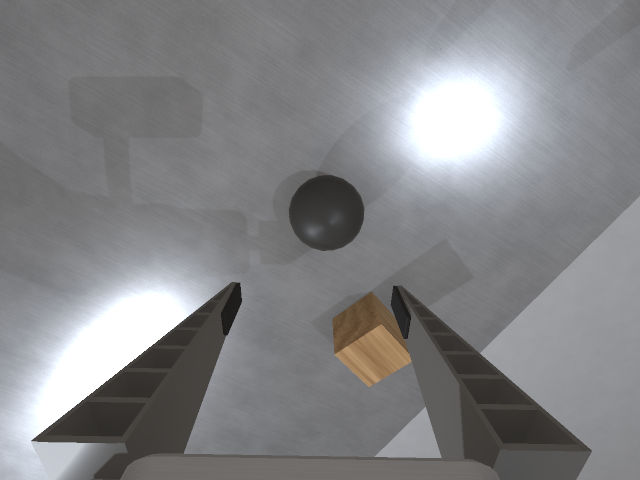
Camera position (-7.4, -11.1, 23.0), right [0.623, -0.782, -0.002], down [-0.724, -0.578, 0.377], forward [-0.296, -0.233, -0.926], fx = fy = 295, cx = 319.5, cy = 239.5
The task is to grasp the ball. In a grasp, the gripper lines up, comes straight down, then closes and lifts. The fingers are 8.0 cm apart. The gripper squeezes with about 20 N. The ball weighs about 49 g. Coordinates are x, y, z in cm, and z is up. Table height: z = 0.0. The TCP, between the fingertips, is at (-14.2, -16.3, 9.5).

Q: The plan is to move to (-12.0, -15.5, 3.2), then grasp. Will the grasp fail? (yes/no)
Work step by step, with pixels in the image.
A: Open fingertips: (271, 215) and (385, 218)
Their height above the table: 3.2 cm
Way in: clear.
The fingers overlap it by 2.2 cm from their tips.
Width at the pads: 5.1 cm
Once gripped, the pads press on it about 10° from head-on.
Weight: about 49 g
Center of mass: (326, 213), 0.1 cm horizontally from the middle of where it's gripped
The pads can hold that.
Answer: no

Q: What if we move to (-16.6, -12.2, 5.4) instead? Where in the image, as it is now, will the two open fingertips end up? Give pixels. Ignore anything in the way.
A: (183, 248) and (306, 251)

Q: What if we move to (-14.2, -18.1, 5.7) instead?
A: (278, 275) and (398, 278)
